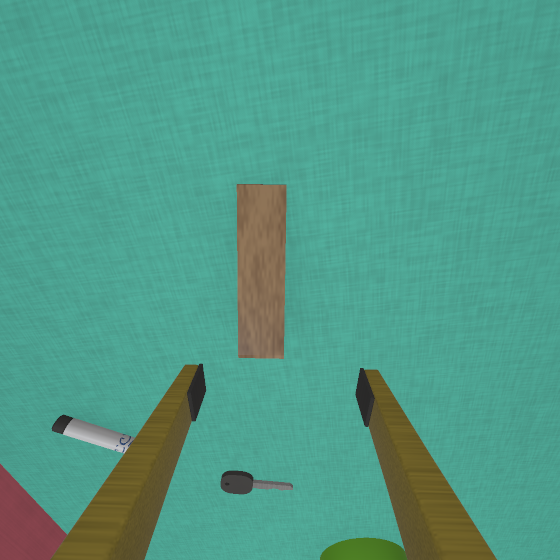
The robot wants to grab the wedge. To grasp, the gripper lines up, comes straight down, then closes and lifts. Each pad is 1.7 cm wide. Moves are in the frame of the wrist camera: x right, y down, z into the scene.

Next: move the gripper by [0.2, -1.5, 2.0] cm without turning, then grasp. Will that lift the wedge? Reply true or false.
true

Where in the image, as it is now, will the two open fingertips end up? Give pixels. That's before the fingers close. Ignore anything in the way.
[219, 335] and [350, 339]

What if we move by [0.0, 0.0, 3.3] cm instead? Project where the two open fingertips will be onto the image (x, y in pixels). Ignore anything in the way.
[220, 356] and [340, 359]

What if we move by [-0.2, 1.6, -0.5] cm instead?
[198, 417] and [357, 422]

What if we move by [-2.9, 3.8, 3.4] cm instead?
[172, 419] and [291, 423]

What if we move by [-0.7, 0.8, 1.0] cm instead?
[196, 384] and [337, 388]

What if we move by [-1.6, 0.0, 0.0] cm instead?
[171, 377] and [323, 381]
